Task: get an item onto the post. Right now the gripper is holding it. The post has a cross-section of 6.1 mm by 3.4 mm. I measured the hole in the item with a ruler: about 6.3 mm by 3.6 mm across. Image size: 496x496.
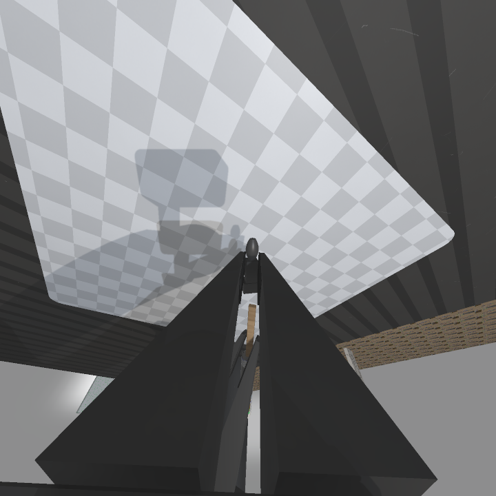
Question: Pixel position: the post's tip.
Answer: [252, 305]
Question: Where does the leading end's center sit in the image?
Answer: [250, 289]
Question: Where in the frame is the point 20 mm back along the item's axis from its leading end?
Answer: [251, 266]
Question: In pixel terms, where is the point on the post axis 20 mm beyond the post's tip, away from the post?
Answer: [253, 284]
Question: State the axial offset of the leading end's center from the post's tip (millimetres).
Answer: 16.1
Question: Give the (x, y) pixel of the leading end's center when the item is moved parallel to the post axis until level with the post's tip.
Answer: [249, 306]
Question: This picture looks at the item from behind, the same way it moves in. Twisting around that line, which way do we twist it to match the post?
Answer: Clockwise.
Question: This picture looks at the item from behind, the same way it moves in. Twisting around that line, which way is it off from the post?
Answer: Counterclockwise.
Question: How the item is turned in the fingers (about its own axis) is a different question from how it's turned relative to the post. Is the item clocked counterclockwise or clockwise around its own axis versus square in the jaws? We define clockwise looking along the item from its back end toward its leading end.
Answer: counterclockwise
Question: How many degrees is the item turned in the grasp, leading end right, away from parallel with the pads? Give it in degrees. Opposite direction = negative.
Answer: +1
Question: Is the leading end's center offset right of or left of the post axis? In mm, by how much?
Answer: 2.6 mm left
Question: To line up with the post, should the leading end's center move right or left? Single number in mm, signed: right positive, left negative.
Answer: +2.6
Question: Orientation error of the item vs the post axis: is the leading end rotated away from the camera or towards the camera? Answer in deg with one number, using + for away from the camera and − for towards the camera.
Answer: +1
